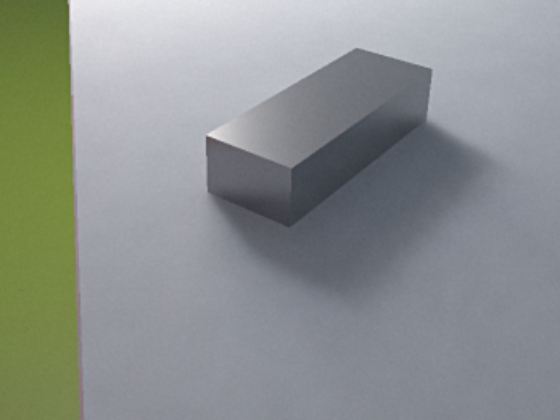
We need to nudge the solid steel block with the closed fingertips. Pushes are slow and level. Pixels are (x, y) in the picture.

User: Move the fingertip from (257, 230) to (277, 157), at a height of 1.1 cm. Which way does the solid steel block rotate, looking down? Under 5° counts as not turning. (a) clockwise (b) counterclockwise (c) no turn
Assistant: a

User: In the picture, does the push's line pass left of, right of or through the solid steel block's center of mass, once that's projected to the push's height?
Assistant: Left of it

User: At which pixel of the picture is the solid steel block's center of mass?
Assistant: (327, 126)

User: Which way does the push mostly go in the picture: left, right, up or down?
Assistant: up
